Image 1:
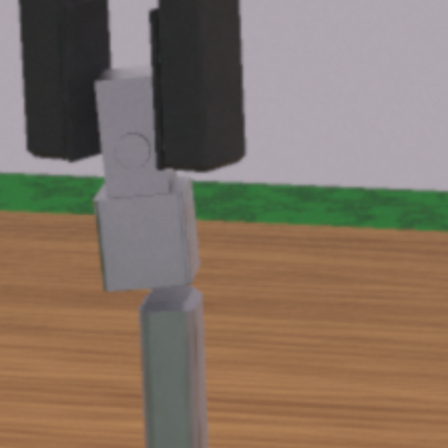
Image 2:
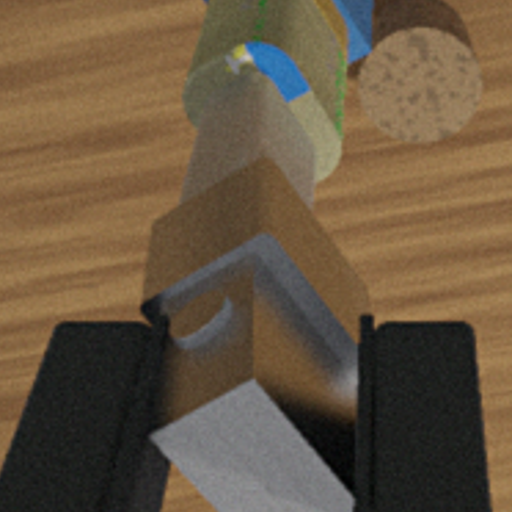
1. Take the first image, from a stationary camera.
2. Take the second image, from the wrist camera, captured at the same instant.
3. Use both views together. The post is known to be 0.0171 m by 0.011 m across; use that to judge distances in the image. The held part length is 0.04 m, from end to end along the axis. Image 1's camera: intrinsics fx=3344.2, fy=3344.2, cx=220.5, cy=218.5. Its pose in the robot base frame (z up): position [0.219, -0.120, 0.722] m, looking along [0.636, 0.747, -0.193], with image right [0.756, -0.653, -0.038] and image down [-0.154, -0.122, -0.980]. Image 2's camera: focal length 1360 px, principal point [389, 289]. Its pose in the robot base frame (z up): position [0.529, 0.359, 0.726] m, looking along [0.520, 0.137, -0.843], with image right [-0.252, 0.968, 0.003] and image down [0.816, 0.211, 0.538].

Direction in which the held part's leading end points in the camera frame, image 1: [0.10, 0.98, 0.15]
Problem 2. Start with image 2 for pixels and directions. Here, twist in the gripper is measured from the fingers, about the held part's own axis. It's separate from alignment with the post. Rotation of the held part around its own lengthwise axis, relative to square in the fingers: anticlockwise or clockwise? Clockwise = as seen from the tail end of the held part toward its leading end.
Anticlockwise
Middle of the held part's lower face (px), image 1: [152, 278]
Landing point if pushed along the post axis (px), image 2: [264, 246]
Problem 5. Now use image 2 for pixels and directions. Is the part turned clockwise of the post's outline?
No.
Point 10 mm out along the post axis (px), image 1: [168, 242]
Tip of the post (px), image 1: [170, 293]
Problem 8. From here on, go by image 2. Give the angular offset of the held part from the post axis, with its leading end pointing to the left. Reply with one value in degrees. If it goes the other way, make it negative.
4
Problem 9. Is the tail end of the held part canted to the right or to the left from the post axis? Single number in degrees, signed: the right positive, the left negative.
4
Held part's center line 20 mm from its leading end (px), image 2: [262, 356]
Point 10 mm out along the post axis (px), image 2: [231, 301]
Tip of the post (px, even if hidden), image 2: [239, 256]
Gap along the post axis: 2.9 mm
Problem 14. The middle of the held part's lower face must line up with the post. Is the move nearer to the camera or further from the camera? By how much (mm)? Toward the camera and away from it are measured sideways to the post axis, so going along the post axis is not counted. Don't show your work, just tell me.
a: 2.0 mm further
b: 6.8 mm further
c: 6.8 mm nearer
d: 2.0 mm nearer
a
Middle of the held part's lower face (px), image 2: [262, 259]
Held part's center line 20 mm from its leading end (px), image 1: [141, 175]
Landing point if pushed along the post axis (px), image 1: [152, 293]
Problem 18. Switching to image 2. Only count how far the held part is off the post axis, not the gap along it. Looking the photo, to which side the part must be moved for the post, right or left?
Left
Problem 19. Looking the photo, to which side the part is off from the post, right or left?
Right
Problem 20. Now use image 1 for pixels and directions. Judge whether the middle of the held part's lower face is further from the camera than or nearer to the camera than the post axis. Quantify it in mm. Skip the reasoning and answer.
0.7 mm further
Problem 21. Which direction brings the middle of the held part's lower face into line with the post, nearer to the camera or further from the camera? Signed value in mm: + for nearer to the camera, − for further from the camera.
0.7
